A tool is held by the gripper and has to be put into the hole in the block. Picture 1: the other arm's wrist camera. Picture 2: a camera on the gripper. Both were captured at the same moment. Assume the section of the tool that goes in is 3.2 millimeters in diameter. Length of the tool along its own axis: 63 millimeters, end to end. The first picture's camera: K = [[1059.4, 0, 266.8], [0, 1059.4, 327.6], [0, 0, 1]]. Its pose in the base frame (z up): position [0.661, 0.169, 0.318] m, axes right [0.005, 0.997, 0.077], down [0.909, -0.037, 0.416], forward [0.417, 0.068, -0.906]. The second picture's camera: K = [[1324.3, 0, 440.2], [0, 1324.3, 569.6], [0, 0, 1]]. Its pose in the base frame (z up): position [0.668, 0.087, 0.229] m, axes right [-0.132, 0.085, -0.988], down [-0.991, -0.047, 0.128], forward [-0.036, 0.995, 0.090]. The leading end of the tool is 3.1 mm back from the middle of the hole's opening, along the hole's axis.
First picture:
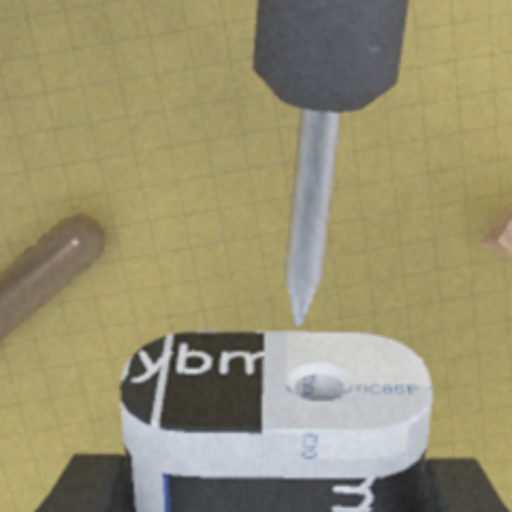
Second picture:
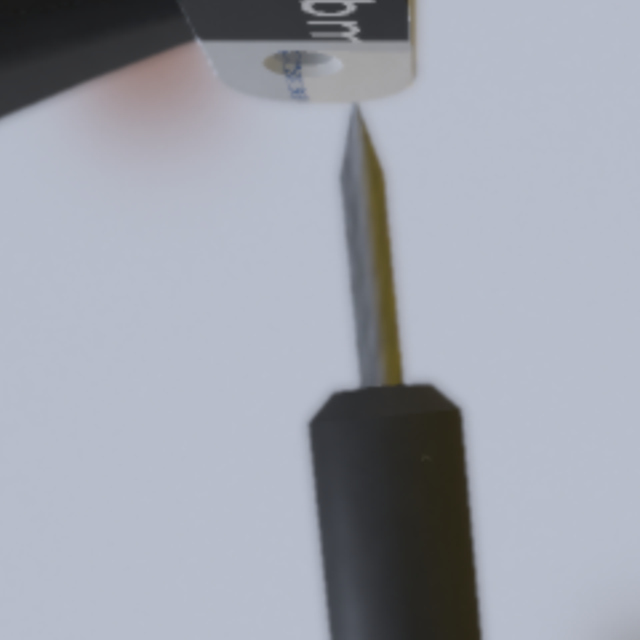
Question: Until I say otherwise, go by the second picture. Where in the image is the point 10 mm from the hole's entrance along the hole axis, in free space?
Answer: (303, 212)
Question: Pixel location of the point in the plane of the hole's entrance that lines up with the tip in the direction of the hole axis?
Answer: (355, 55)
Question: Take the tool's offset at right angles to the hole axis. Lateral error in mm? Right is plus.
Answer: 3.5 mm
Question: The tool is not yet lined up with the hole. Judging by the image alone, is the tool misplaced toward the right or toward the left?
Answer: Toward the right
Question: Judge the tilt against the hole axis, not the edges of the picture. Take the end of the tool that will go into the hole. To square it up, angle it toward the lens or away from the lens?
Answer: Away from the lens
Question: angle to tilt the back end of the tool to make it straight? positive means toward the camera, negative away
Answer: +4°
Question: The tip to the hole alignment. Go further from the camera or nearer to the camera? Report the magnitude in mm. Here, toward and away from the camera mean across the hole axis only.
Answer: Further, 2.1 mm
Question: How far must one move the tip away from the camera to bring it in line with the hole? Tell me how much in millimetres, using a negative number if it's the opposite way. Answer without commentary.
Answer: 2.1
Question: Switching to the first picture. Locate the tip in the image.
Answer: (297, 324)
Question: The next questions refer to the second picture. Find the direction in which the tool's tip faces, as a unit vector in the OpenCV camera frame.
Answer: [-0.09, -0.99, -0.12]
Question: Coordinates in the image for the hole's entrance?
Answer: (302, 64)
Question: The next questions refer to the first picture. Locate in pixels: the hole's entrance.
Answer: (319, 381)
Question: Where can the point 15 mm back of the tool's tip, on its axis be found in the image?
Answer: (316, 150)
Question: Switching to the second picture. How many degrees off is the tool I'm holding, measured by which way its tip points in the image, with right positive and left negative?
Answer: -6°
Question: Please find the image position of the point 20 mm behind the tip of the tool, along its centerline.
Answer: (383, 401)
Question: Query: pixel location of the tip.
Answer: (355, 103)
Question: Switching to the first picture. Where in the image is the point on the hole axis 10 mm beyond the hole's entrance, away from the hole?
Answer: (323, 275)
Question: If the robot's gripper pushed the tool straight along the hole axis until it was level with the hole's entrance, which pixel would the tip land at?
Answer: (297, 356)
